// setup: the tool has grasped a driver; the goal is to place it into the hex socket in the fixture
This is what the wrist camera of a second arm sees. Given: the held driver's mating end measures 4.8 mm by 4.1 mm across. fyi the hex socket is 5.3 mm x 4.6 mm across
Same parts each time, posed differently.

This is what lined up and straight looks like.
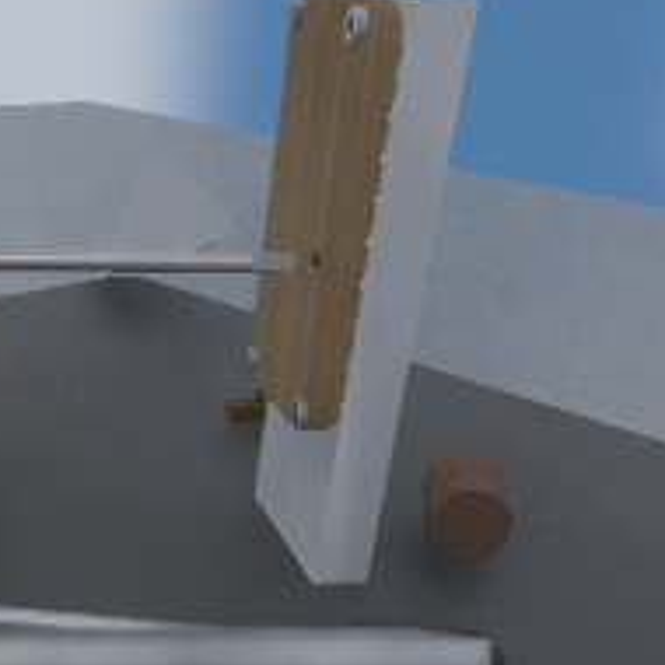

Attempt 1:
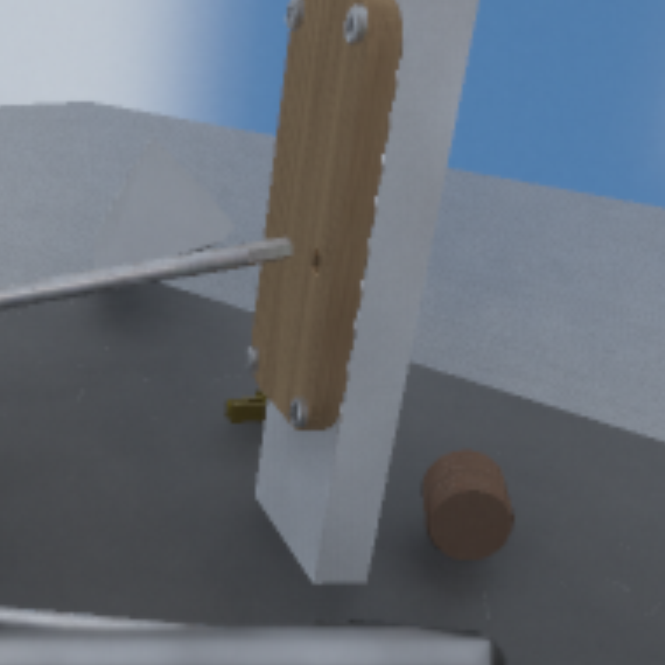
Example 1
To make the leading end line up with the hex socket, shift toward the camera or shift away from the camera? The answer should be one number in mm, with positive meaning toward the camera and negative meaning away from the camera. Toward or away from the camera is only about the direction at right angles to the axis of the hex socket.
-3.1

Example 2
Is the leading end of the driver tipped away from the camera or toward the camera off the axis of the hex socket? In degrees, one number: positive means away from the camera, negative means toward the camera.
3

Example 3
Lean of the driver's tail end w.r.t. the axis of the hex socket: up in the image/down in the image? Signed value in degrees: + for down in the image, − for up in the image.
10

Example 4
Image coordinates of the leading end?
(289, 247)

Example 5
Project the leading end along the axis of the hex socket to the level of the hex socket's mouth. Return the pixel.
(321, 248)
